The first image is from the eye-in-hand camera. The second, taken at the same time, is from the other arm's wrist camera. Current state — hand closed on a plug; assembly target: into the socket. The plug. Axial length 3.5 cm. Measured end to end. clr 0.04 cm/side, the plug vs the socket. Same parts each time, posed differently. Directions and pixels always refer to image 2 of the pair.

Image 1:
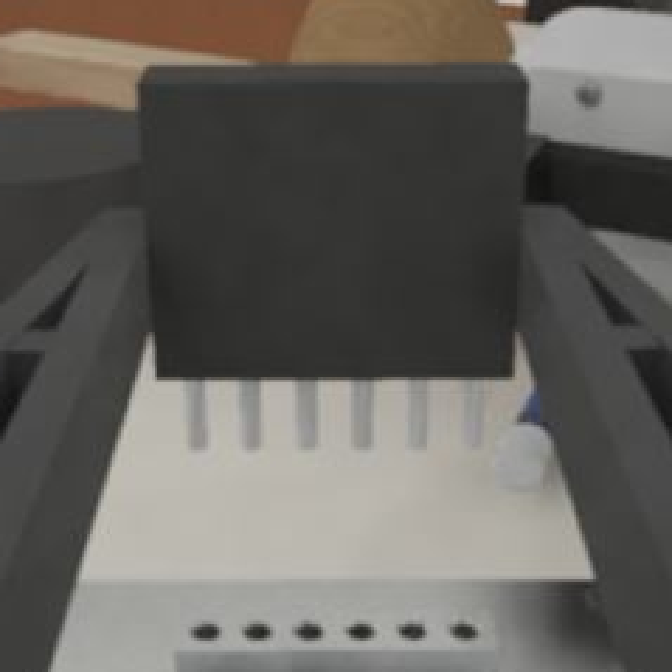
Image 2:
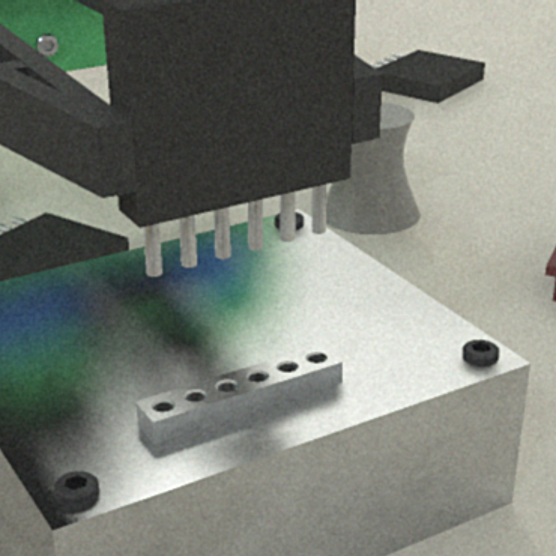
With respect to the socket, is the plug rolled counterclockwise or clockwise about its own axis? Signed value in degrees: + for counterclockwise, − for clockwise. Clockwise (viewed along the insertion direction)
0
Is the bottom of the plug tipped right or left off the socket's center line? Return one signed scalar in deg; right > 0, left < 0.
0
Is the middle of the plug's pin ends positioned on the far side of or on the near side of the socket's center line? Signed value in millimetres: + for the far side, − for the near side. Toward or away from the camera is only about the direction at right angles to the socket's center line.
0
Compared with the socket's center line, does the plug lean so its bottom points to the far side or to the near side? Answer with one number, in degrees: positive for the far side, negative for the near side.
0
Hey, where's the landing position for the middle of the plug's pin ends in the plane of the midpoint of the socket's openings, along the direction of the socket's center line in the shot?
(242, 380)
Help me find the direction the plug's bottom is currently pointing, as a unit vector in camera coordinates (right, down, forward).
[0.00, 0.85, 0.52]
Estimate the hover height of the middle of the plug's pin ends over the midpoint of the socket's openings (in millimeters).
21

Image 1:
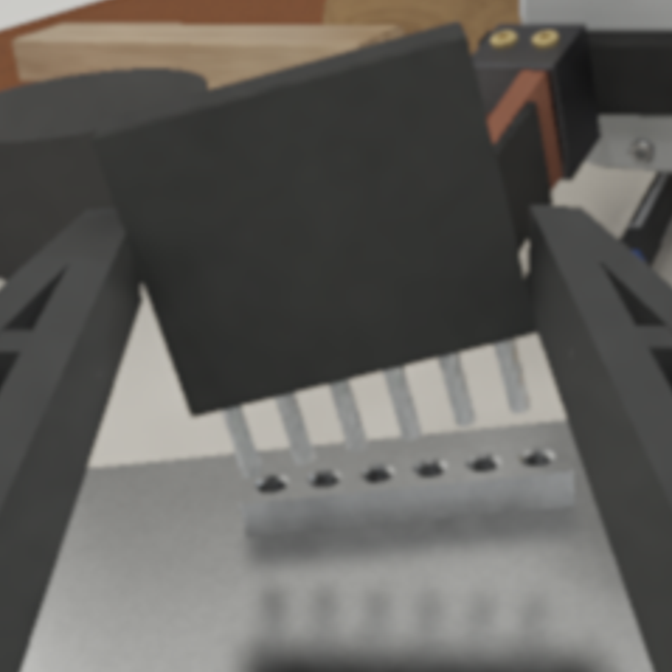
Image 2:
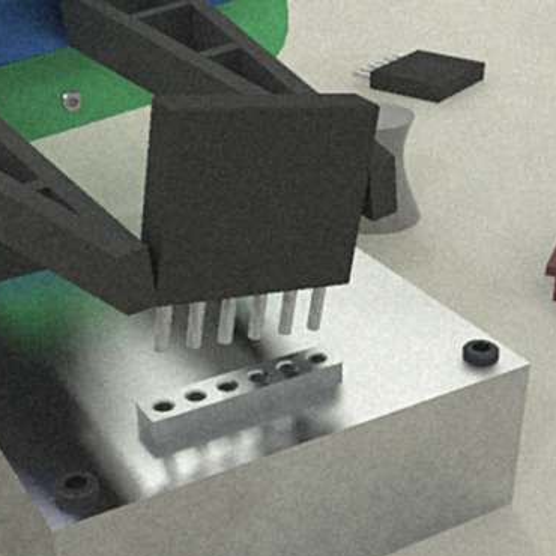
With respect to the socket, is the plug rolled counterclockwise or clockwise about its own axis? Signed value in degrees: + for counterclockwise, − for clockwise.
0
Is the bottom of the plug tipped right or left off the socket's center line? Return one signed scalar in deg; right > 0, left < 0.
-8
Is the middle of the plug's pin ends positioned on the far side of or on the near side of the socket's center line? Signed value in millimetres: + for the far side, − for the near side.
3
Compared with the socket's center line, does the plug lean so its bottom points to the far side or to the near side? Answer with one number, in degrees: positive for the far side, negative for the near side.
-4
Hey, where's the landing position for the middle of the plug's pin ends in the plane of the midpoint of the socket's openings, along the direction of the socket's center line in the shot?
(240, 369)
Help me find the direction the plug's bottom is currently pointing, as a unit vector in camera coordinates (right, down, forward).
[-0.13, 0.88, 0.45]
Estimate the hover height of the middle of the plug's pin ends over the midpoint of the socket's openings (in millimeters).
5
